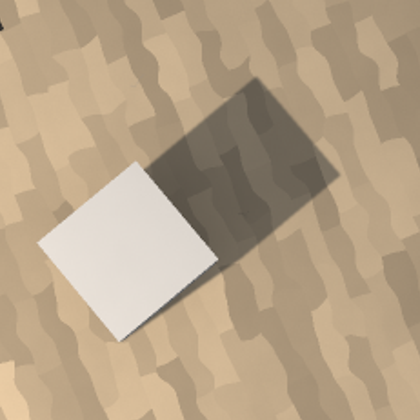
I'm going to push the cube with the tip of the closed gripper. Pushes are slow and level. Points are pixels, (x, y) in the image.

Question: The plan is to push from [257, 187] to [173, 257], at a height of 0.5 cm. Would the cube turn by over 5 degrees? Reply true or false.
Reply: true
